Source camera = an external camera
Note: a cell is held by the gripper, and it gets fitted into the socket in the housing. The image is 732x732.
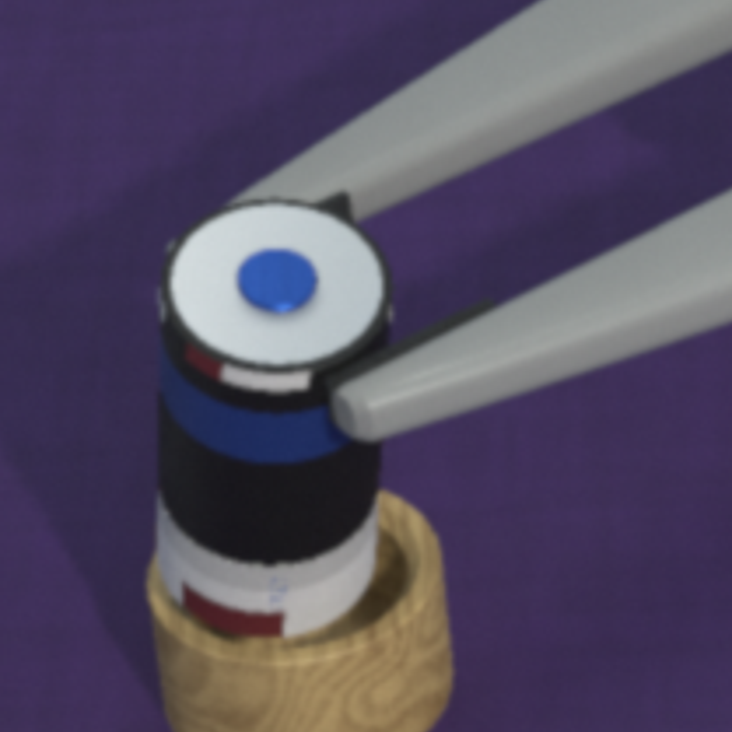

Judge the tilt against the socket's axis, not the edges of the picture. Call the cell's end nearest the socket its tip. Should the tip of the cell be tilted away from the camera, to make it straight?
No

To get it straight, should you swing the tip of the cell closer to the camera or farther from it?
closer

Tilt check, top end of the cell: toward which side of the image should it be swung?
Left

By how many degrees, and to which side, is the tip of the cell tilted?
6.0° to the left

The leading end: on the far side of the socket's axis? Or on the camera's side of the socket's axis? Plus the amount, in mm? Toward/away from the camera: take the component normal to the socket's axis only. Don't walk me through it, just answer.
Camera's side, 2.4 mm
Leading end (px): [266, 550]
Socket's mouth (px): [294, 567]
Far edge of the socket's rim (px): [285, 498]
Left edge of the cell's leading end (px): [157, 558]
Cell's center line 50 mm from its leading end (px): [274, 334]
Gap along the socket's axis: 5.7 mm
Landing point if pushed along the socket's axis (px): [269, 580]
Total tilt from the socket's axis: 15.7 degrees
